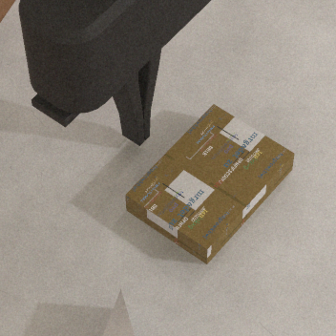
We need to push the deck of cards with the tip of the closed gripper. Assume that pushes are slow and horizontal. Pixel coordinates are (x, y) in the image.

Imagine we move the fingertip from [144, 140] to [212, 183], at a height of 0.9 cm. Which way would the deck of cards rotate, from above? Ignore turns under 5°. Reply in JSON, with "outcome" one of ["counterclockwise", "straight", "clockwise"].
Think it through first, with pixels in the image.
In the image, it goes mostly right.
The center of mass is at [210, 181].
The push's line passes through the center of mass.
Pushing right, through the center of mass, slides it with almost no turn.
Answer: {"outcome": "straight"}
